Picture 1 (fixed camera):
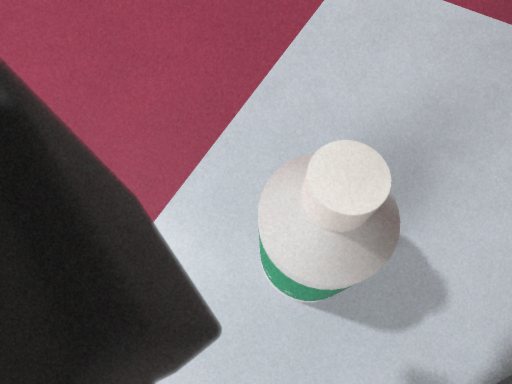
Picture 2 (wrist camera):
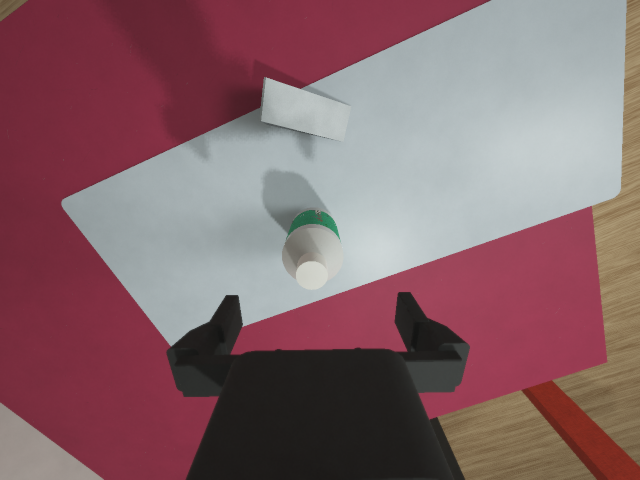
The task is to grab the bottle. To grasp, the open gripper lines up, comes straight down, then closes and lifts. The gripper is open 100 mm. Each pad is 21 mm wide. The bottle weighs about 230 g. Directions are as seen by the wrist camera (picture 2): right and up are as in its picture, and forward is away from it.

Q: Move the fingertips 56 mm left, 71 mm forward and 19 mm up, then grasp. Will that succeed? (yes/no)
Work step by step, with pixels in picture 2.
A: Open fingertips: [206, 268] and [312, 266]
Their height above the table: 113 mm
Way in: a finger hits the bottle at [320, 263].
Answer: no

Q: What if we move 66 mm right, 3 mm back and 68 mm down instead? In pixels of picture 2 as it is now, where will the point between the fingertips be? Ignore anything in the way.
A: [423, 418]

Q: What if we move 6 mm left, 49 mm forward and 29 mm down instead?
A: [312, 327]

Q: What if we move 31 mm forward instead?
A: [318, 297]

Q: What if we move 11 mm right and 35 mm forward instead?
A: [333, 296]

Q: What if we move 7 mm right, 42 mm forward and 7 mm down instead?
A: [327, 303]

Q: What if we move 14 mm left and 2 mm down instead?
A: [297, 311]

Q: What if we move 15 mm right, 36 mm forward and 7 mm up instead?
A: [337, 287]

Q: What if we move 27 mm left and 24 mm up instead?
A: [276, 271]
